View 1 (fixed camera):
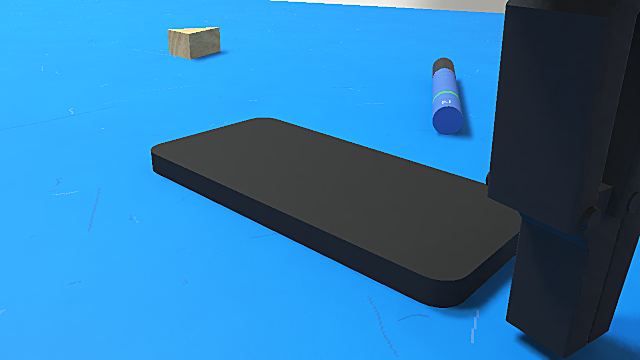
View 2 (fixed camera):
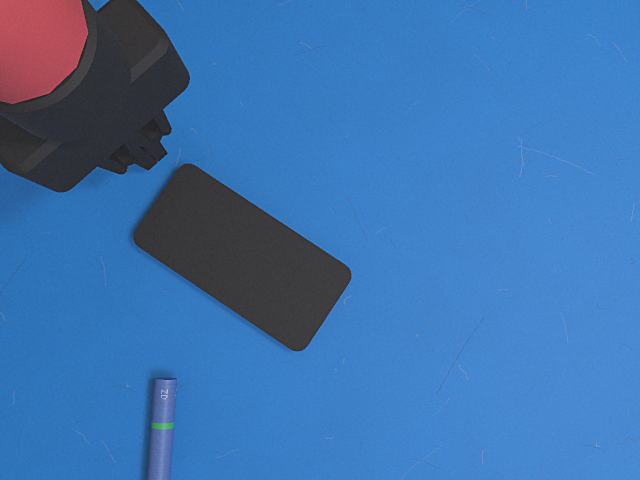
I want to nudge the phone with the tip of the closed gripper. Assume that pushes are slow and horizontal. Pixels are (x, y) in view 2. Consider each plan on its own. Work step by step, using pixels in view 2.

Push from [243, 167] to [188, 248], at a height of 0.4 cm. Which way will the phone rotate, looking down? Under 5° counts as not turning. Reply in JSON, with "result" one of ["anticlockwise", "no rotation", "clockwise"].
Center of mass: [242, 256]
Looking along the push, its line passes 3.7 cm right of the center of mass.
Pushing on the right turns it counterclockwise.
Answer: {"result": "anticlockwise"}

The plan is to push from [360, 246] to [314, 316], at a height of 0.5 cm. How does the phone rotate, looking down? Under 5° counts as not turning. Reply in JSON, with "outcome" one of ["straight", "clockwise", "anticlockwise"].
Center of mass: [242, 256]
Looking along the push, its line passes 6.8 cm left of the center of mass.
Pushing on the left turns it clockwise.
Answer: {"outcome": "clockwise"}

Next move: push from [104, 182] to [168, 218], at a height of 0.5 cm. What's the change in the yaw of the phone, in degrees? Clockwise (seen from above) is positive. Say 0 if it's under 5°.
Center of mass: [242, 256]
Looking along the push, its line passes 0.2 cm right of the center of mass.
That leaves almost no lever to turn it.
Answer: 0

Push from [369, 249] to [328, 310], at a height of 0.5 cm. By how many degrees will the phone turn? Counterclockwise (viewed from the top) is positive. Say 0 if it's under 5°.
Center of mass: [242, 256]
Looking along the push, its line passes 7.4 cm left of the center of mass.
Pushing on the left turns it clockwise.
Answer: -21

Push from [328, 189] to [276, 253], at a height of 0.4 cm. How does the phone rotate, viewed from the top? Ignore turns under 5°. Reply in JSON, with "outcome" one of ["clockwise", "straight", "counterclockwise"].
Center of mass: [242, 256]
Looking along the push, its line passes 1.8 cm left of the center of mass.
Pushing on the left turns it clockwise.
Answer: {"outcome": "clockwise"}
